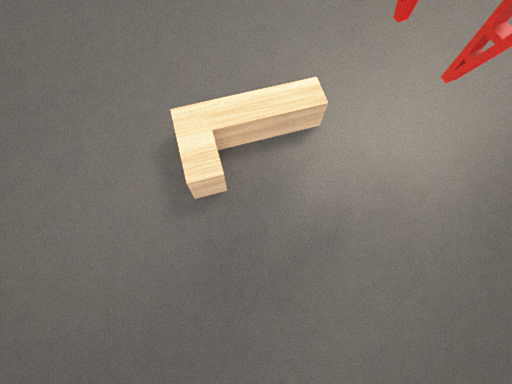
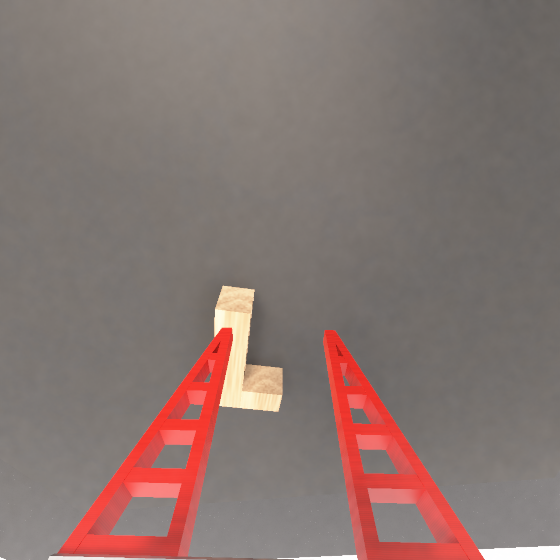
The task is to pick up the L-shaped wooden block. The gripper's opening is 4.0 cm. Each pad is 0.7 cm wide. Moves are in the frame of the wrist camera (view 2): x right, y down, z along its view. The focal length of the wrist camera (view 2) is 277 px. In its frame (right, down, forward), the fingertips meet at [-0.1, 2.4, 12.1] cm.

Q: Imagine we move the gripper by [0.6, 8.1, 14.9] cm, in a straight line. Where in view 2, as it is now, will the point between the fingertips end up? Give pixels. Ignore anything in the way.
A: [285, 387]

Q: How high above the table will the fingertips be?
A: -0.1 cm

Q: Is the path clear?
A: No.

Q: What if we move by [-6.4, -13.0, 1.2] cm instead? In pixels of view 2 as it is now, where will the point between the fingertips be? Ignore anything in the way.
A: [145, 58]

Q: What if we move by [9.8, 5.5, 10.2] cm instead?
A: [400, 378]

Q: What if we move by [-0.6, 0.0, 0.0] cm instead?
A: [265, 334]

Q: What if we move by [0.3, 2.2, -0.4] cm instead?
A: [284, 387]

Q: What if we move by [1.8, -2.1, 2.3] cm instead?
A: [312, 285]

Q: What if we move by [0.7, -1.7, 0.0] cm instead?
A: [295, 295]

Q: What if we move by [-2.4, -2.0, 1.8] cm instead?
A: [231, 288]

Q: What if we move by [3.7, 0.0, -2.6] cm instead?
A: [386, 349]
